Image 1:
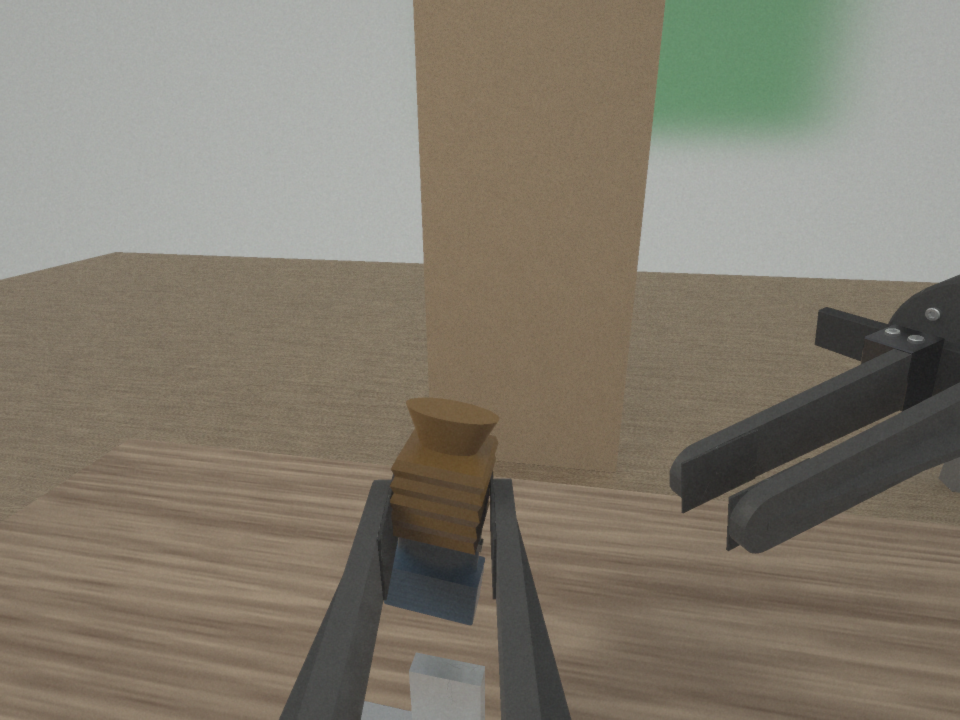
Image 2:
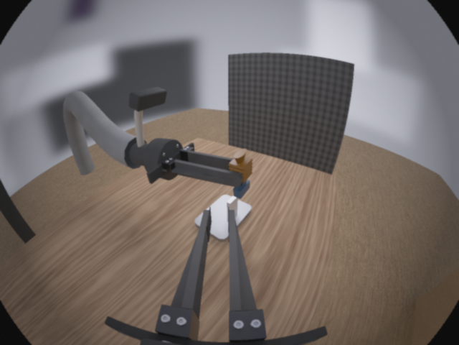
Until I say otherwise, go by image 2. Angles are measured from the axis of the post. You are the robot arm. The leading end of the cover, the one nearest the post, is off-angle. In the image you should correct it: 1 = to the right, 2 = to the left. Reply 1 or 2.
2
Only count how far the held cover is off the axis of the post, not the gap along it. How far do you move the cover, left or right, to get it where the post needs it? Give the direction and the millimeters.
13.5 mm left
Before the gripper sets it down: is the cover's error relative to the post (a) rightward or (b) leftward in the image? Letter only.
a
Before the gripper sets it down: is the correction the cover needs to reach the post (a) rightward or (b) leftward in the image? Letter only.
b
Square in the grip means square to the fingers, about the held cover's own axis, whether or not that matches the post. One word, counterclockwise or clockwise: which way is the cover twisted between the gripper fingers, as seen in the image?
clockwise
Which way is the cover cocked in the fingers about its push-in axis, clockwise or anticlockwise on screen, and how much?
clockwise, 12°
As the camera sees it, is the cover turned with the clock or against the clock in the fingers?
with
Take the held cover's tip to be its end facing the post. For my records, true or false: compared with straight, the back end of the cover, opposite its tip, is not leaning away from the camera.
True
